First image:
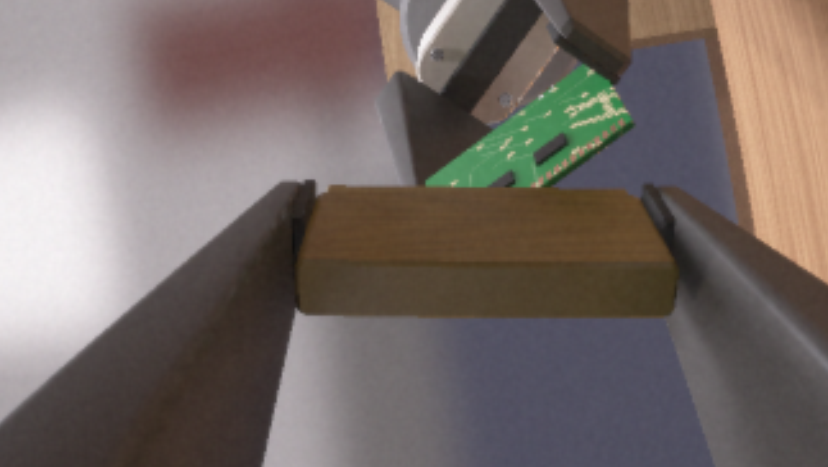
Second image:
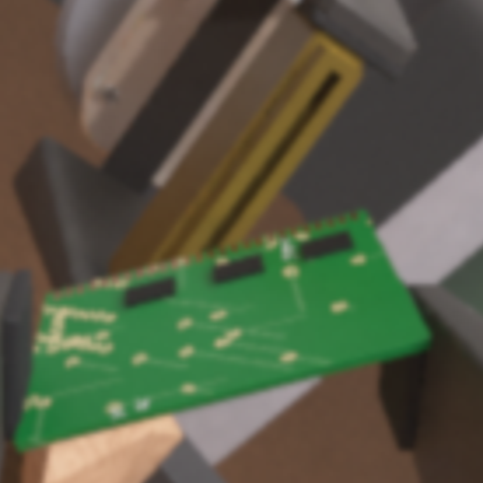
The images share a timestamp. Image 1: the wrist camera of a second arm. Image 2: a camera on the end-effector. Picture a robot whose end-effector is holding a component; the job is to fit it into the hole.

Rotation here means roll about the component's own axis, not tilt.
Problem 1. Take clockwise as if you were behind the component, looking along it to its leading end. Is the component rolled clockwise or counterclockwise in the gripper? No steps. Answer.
counterclockwise

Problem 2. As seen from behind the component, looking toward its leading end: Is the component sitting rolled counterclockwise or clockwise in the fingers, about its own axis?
counterclockwise

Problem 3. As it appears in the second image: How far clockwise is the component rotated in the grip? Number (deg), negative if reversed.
-17

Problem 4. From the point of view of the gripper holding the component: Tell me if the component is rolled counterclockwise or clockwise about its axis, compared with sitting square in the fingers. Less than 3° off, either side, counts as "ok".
counterclockwise
